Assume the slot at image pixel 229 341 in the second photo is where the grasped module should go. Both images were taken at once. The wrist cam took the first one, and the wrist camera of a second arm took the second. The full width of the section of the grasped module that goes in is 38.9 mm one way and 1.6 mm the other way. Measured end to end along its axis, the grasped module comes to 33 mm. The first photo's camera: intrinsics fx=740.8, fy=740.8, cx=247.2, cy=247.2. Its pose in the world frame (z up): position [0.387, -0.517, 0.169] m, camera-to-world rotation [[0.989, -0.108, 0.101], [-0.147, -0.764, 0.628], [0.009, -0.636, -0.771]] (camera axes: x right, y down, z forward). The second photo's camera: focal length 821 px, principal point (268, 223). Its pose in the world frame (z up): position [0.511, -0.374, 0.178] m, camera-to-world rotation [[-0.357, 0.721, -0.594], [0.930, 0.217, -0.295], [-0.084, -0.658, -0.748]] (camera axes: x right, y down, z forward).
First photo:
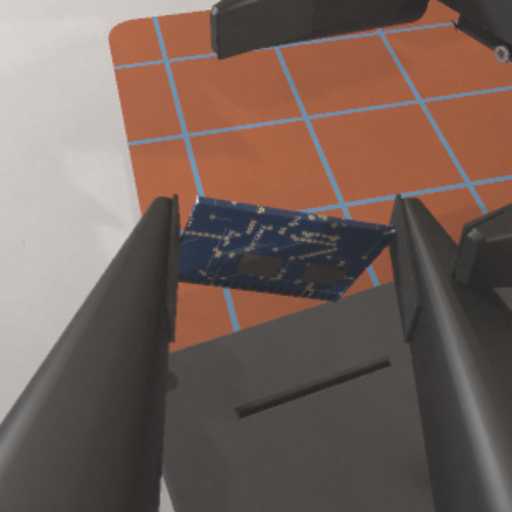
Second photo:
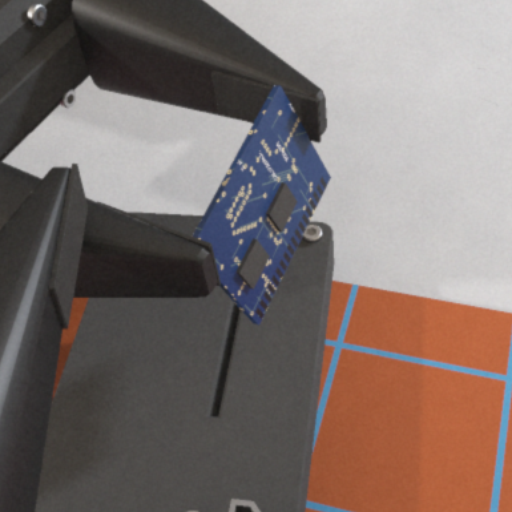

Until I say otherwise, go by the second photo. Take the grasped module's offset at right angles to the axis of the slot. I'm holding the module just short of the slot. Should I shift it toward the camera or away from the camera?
I should shift it toward the camera.
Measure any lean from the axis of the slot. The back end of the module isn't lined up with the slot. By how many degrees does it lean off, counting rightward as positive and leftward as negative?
-18°
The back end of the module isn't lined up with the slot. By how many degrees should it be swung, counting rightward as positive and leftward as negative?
+18°
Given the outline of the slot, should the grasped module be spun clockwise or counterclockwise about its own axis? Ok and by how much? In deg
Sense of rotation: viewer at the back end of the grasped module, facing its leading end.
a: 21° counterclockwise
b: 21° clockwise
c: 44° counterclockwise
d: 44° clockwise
a
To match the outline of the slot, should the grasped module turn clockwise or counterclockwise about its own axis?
Counterclockwise
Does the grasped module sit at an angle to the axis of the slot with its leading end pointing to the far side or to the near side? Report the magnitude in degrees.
5° to the far side
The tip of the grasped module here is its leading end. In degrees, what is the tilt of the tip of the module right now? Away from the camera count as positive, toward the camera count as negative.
+5°
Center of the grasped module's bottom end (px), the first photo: (253, 288)
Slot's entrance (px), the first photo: (317, 386)
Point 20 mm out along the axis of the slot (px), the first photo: (324, 340)
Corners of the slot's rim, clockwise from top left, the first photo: (238, 409), (388, 357), (392, 364), (241, 417)
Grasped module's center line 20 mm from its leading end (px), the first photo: (279, 247)
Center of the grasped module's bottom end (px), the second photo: (293, 248)
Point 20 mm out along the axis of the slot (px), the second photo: (218, 291)
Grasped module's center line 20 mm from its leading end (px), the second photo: (260, 200)
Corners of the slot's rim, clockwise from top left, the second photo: (238, 276), (246, 276), (218, 415), (209, 414)
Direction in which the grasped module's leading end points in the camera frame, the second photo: [0.37, 0.52, 0.77]
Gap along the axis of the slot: 23.9 mm
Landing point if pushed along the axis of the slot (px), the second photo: (299, 310)
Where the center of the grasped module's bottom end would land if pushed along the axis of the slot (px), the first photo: (251, 346)
